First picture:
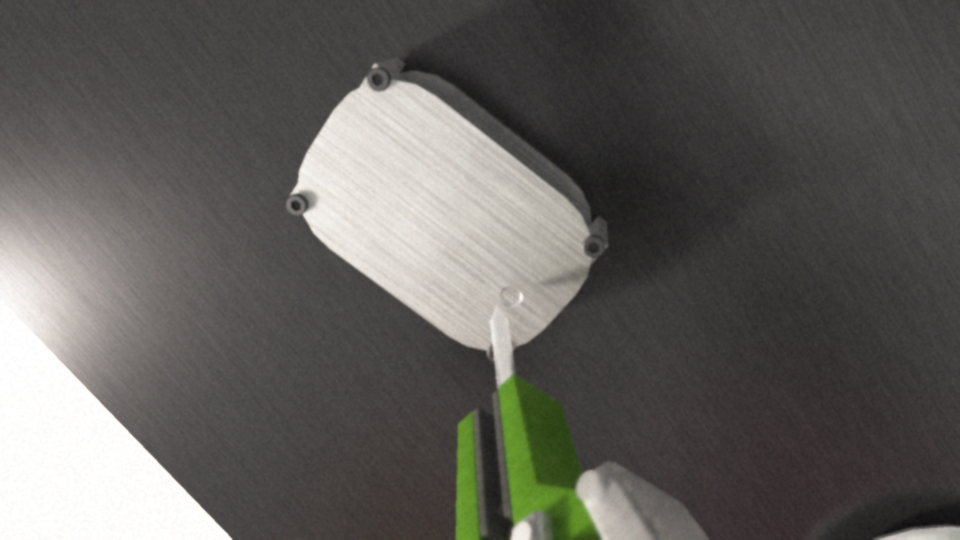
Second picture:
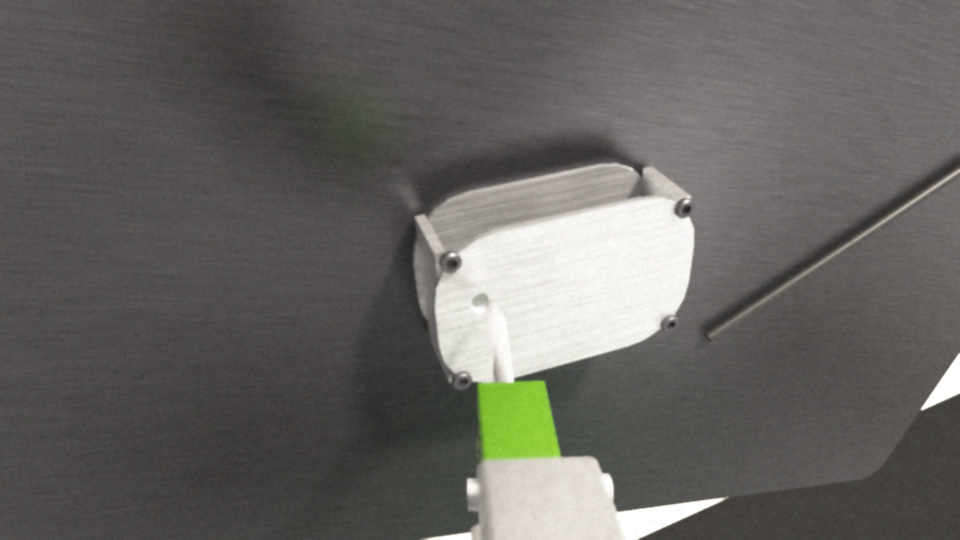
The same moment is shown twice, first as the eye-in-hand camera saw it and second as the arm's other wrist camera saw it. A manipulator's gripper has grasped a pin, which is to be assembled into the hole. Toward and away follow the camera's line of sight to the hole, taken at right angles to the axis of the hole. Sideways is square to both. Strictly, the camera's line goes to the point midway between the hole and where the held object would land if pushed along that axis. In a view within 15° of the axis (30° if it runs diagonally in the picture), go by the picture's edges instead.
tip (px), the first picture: (497, 306)
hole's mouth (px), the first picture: (510, 296)
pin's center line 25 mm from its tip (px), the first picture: (504, 366)
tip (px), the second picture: (494, 306)
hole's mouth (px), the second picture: (481, 302)
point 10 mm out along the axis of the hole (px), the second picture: (492, 323)
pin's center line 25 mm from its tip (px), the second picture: (501, 365)
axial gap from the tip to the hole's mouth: 5.9 mm
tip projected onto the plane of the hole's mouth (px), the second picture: (487, 294)
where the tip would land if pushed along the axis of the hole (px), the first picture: (499, 298)
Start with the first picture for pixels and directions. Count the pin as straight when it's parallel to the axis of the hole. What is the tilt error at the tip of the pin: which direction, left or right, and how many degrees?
Left, 13.6°
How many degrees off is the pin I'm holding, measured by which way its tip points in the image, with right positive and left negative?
-13.6°
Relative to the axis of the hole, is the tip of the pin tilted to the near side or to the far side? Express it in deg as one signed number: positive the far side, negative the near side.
-7.9
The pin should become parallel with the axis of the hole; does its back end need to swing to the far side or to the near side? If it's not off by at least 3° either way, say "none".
near side
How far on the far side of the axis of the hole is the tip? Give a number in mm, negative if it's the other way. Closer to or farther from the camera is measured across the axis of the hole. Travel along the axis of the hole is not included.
1.4
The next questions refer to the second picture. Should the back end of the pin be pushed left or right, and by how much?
Right, 13.8°
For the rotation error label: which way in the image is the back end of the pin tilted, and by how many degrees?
Left, 13.8°
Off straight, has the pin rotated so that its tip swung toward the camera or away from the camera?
Away from the camera
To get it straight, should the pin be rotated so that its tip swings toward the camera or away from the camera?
Toward the camera
